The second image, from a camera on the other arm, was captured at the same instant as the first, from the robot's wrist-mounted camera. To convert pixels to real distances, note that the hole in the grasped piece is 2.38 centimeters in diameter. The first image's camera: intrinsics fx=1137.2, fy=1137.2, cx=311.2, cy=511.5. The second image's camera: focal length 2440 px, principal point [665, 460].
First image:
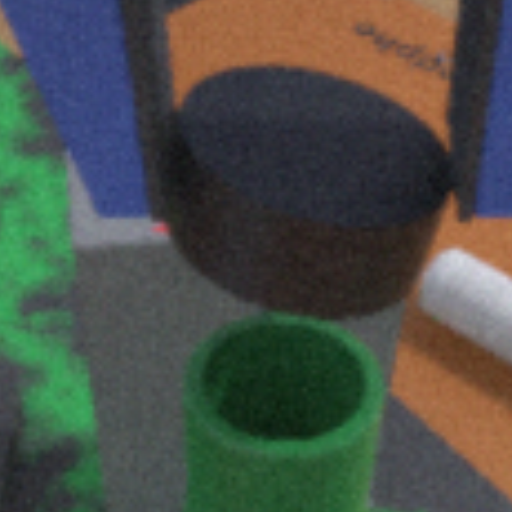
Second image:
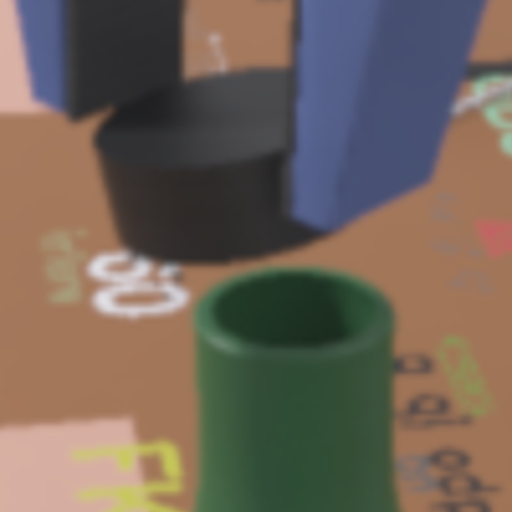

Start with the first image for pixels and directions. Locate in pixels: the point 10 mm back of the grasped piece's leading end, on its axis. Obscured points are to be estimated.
[316, 153]
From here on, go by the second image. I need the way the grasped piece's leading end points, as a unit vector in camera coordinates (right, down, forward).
[0.12, 0.87, 0.49]
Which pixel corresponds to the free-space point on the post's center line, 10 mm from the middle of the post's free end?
[293, 231]
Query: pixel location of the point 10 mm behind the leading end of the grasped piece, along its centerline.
[228, 127]
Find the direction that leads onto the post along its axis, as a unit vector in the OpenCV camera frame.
[-0.06, 0.85, 0.52]
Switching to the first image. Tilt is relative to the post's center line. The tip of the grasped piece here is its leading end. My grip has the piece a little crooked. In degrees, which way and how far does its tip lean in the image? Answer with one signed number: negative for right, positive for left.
10°
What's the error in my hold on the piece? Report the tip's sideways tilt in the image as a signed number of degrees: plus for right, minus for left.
-10°
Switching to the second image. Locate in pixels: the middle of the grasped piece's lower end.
[246, 211]
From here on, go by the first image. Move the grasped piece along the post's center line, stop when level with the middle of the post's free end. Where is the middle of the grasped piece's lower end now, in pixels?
[288, 335]
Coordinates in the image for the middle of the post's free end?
[284, 379]
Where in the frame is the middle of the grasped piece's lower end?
[295, 234]
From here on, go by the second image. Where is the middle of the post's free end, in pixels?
[294, 309]
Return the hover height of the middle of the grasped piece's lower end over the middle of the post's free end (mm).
15.0 mm
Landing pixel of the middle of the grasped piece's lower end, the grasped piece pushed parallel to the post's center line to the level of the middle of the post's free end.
[249, 331]
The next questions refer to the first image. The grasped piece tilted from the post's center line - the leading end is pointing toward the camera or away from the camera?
Toward
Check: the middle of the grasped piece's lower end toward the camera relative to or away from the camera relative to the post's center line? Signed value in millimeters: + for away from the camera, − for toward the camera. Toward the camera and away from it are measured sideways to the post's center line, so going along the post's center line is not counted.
+7.2
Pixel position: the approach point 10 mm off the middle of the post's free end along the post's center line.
[288, 314]
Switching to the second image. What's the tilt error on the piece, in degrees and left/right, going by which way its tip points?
10° right
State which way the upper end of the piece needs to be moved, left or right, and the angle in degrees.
Right, 10 degrees
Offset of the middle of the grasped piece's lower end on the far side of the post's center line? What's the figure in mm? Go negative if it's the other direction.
-5.2
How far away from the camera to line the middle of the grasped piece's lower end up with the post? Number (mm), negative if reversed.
+5.2
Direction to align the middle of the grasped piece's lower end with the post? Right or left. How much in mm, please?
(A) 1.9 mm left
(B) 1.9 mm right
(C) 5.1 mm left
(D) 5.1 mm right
D
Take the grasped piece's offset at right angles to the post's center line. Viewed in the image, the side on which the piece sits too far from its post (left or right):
Left
